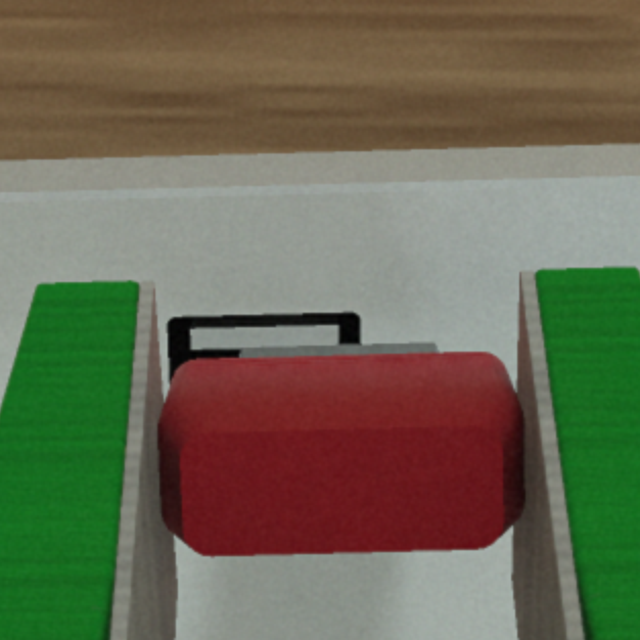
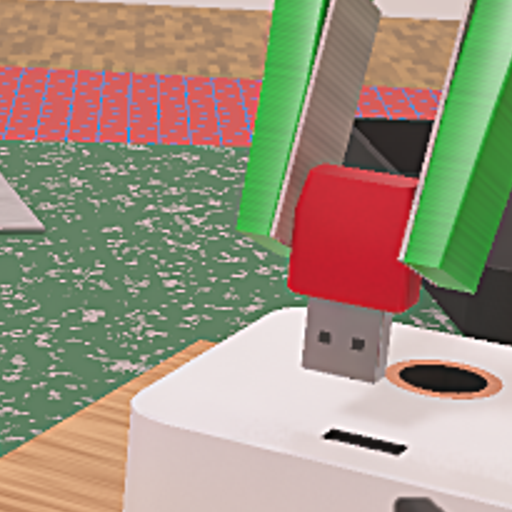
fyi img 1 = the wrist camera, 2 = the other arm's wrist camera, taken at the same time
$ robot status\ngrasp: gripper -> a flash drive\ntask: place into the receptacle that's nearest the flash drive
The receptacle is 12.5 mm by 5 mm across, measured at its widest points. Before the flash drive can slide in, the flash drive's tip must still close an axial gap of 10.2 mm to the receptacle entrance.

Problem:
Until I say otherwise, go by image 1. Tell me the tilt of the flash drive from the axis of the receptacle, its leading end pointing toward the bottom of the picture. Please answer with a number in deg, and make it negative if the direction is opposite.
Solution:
0

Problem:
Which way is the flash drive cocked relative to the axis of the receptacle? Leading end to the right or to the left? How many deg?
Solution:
0°
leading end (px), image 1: (339, 380)
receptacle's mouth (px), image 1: (264, 353)
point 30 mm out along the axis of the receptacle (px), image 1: (251, 447)
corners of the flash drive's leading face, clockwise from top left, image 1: (239, 346), (437, 341), (438, 414), (242, 419)
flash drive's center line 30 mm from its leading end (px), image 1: (342, 488)
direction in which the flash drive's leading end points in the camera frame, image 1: [0.01, -0.26, 0.96]
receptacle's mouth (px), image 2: (364, 442)
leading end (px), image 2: (342, 372)
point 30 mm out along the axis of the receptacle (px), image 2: (388, 252)
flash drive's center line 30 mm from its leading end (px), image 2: (365, 180)
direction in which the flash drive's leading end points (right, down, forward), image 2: [-0.03, 0.93, 0.37]
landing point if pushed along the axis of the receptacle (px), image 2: (335, 434)
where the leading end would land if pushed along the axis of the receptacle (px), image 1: (338, 352)

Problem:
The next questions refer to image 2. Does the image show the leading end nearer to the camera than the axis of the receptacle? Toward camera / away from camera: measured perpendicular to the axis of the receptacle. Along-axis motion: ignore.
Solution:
no

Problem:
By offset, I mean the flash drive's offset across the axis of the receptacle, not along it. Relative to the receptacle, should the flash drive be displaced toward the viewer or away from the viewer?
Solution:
Toward the viewer

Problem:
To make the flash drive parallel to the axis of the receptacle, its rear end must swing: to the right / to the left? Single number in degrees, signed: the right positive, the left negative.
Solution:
0

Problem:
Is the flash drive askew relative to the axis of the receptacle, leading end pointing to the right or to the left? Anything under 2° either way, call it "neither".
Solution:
neither
